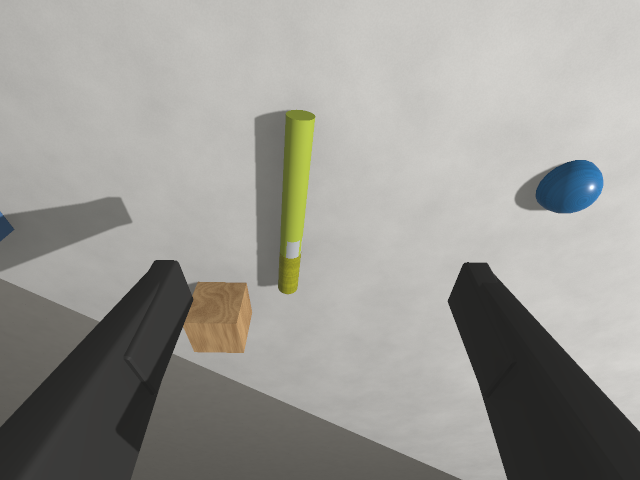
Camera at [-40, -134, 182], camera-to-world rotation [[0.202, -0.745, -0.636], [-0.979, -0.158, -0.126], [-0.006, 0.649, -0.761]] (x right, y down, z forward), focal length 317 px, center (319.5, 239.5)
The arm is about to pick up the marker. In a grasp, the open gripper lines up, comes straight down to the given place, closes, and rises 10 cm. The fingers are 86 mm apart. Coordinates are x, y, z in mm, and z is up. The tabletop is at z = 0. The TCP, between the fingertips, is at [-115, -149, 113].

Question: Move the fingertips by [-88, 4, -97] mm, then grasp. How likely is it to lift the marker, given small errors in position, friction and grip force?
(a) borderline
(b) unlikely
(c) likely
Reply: b
